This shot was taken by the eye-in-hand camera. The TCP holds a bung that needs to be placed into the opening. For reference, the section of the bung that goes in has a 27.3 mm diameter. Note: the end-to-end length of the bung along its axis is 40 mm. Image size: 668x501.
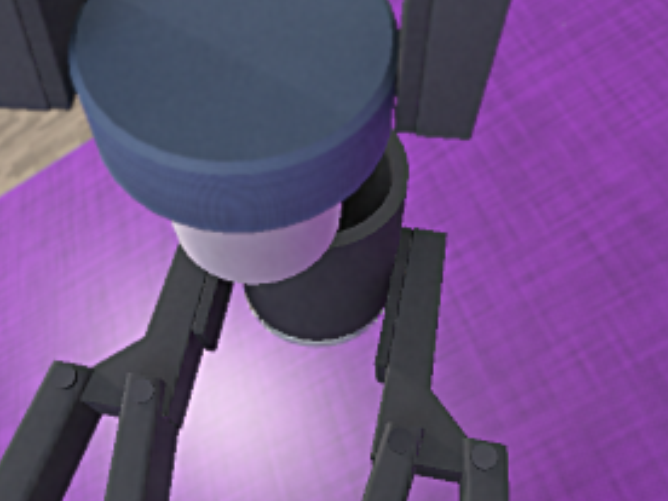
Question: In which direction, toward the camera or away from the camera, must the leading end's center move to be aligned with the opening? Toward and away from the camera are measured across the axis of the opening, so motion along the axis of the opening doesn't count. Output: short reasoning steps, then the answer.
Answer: Leading end at (257, 210), opening at (317, 168)
Gap along the axis ≈ 16.4 mm
Pushed straight in, it lands at (263, 261)
Its miss has a component of 89.7 px toward the camera
Scale that way ≈ 4.92 px/mm
Offset = 89.7 / 4.92 = 18.2 mm
=> away
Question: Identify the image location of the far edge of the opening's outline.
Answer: (312, 106)
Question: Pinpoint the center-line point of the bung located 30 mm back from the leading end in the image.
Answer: (242, 85)
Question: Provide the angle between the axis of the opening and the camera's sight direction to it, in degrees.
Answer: 34 deg
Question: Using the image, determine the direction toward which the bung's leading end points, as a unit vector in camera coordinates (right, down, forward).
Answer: [-0.05, 0.50, 0.86]
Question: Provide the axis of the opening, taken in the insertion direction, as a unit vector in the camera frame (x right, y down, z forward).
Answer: [-0.05, 0.50, 0.86]
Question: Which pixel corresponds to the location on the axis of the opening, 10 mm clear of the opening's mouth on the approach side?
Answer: (316, 135)
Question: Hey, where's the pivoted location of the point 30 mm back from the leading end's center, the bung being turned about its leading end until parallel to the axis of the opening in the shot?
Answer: (242, 85)
